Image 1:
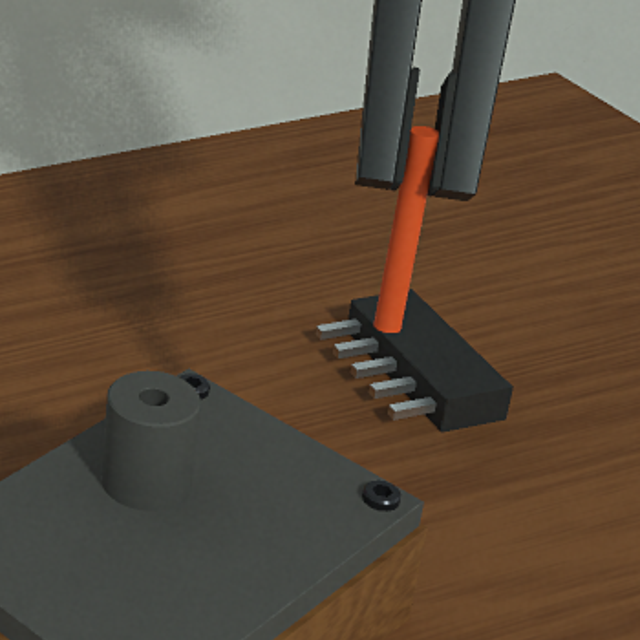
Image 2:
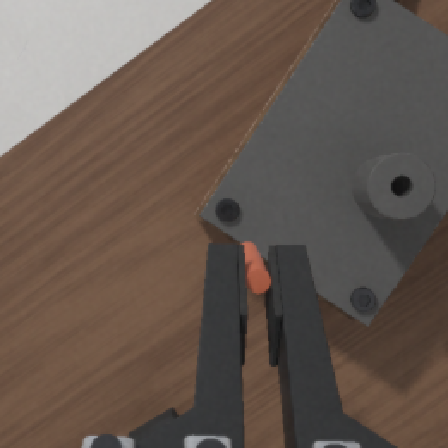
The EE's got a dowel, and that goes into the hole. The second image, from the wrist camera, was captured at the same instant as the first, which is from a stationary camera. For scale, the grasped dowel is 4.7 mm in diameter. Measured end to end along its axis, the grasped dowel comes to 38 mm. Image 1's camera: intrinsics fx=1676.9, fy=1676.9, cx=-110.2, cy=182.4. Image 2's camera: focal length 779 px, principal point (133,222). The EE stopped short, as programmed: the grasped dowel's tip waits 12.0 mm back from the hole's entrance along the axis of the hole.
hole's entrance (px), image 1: (154,396)
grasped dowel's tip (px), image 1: (387,326)
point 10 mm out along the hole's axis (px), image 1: (158,350)
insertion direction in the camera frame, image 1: [0.00, 0.87, 0.49]
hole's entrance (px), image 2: (402,186)
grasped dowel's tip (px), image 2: (247,251)
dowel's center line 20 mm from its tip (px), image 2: (252,265)
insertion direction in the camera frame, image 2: [0.07, -0.04, 1.00]
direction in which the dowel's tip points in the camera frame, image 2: [0.09, -0.11, 0.99]
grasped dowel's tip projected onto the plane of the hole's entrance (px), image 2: (244,248)
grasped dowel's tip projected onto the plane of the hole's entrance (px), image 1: (377,381)
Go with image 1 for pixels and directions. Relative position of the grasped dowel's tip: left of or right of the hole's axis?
right
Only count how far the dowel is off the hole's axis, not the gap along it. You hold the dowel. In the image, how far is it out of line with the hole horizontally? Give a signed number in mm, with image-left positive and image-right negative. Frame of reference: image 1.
-38.5 mm
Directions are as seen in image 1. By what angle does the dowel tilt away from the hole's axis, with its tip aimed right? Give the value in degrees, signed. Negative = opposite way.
-1
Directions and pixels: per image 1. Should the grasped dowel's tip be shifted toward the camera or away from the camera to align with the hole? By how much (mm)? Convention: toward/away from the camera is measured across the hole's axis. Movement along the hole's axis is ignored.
15.3 mm toward
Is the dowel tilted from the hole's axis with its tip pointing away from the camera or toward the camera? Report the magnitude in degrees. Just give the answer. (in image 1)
4 deg toward
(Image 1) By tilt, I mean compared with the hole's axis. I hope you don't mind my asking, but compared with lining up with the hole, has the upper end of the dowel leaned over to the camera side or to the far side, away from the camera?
Far side
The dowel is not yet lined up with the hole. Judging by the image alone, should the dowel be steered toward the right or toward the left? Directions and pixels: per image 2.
Toward the right
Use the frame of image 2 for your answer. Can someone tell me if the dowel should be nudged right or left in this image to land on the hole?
It should be nudged right.
